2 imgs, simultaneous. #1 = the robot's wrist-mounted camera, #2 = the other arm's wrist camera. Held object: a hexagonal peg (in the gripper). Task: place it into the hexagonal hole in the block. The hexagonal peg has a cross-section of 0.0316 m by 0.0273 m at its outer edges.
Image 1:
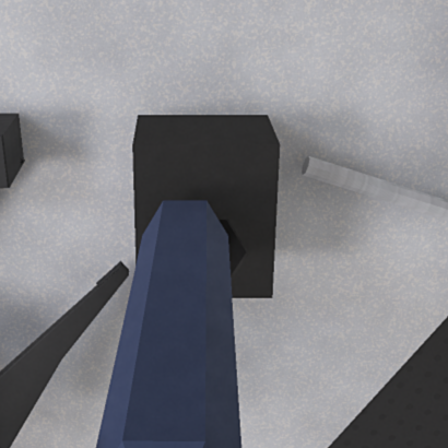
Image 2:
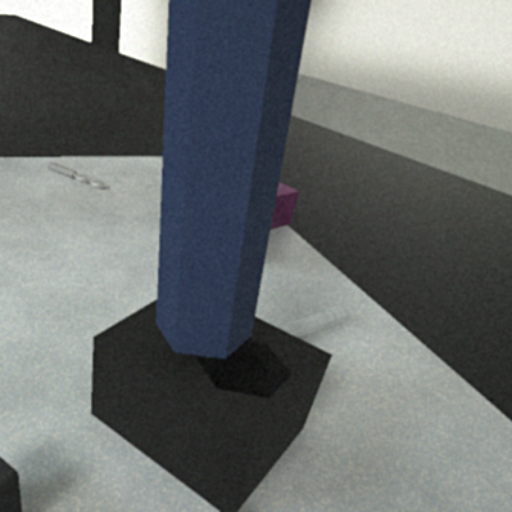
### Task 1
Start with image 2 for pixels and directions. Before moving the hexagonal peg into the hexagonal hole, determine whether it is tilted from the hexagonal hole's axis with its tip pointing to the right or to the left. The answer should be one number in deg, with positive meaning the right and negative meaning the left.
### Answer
4
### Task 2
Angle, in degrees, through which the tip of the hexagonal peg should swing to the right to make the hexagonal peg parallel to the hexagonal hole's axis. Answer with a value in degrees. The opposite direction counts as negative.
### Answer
-4
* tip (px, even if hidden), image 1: (185, 233)
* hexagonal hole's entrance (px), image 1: (204, 253)
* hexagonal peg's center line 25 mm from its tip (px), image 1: (183, 263)
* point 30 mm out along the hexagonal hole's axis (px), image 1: (207, 294)
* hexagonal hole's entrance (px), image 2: (243, 363)
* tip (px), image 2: (202, 331)
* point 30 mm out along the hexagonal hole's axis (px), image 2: (263, 287)
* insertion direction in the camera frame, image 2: [-0.08, 0.82, 0.57]
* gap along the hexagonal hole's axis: 10 mm
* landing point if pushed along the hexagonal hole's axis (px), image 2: (198, 354)
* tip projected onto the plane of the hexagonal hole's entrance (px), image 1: (185, 222)
